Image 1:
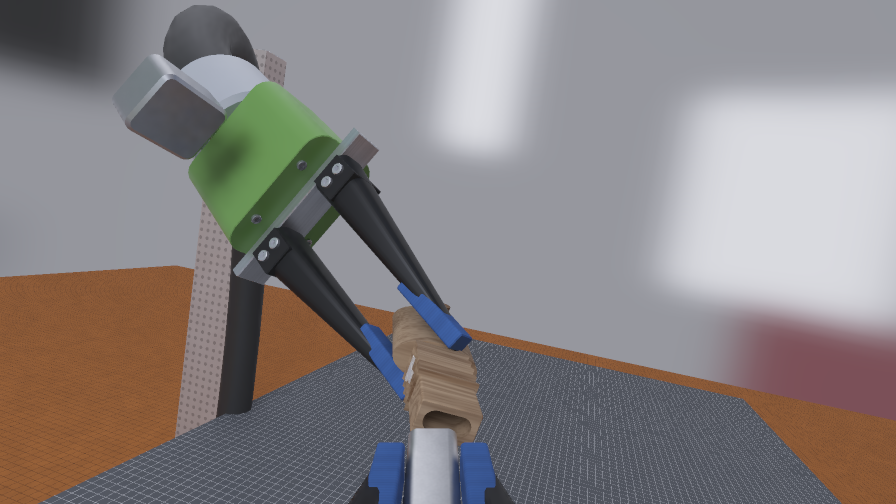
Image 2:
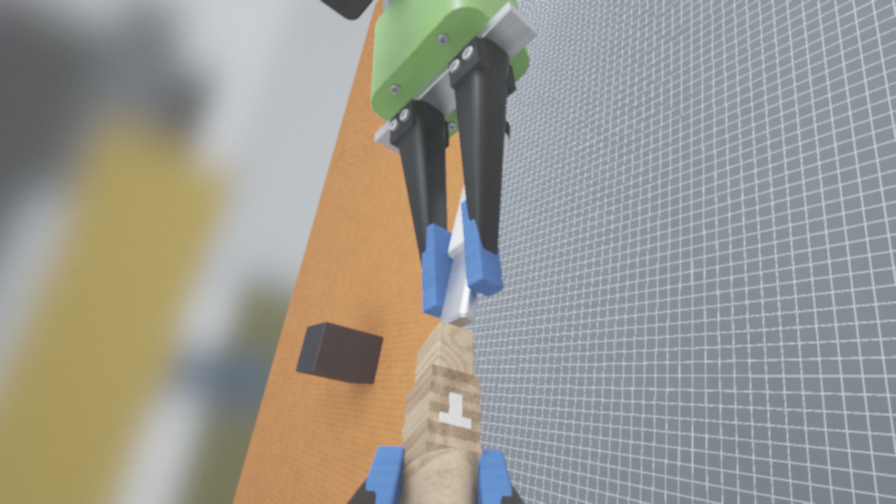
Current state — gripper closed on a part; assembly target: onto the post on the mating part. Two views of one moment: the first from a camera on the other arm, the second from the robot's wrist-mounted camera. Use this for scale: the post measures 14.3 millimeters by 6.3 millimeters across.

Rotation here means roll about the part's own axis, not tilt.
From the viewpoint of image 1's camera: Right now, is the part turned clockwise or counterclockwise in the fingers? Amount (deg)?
counterclockwise, 22 degrees

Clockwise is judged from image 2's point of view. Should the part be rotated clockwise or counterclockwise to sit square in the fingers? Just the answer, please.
counterclockwise

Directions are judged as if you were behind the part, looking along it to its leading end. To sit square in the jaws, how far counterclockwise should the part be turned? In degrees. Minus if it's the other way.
22

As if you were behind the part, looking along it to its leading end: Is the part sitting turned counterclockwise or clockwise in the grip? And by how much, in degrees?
clockwise, 22 degrees

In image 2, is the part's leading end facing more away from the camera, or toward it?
away
